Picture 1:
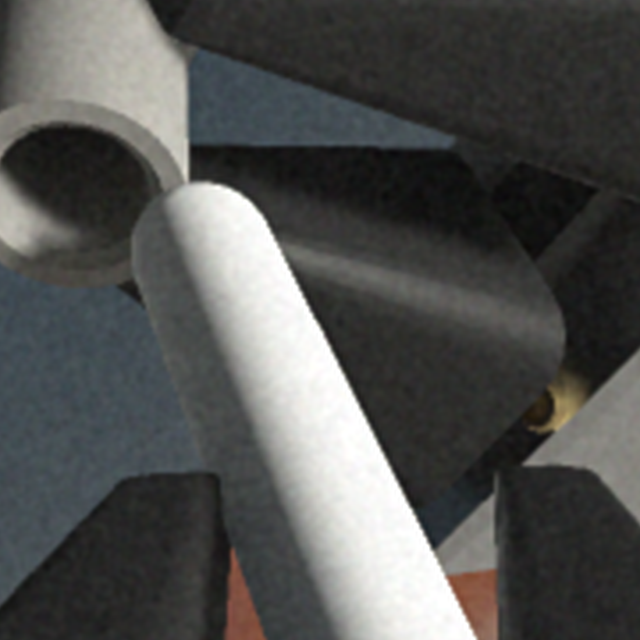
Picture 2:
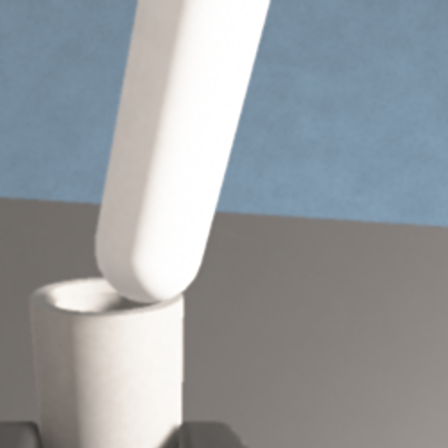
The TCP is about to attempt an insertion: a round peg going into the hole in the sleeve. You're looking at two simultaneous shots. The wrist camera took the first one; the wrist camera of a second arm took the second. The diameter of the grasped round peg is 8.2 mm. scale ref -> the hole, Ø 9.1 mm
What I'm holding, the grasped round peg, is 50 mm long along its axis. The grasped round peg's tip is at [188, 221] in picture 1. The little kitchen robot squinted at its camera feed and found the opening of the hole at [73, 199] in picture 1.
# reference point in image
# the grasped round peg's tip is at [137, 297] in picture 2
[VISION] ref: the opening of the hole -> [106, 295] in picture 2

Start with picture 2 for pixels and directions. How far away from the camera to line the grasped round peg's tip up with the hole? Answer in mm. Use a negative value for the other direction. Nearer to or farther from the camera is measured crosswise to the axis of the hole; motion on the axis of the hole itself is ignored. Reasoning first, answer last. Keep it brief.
Picture 2: tip at [137, 297], hole at [106, 295]
Picture 1: tip at [188, 221], hole at [73, 199]
Let g be the gap along the axis, d the offset away from picture 2's camera, and s the offset to the right in picture 2
s ≈ 2.6 mm
In picture 2 it looks -0.2 mm out along the axis: 0.97 g + 0.24 d = -0.2
In picture 1 it looks 6.7 mm across the axis (right is positive): -0.95 d + 0.33 s = 6.7
Solving: g = 1.3 mm, d = -6.1 mm
So: 6.1

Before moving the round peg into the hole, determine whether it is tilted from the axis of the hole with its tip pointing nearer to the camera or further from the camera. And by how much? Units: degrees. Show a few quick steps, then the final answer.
If it were straight, the round peg would be seen about 76° from end-on
It's seen about 70° from end-on
Its back end leans 76 - 70 = 6° nearer to the camera, so its tip points further from the camera
So: 6° further
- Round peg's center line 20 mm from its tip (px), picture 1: [270, 413]
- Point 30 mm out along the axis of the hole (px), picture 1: [47, 592]
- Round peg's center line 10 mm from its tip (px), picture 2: [166, 167]
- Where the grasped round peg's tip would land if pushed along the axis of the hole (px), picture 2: [137, 313]
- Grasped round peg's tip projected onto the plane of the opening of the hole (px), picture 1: [187, 207]
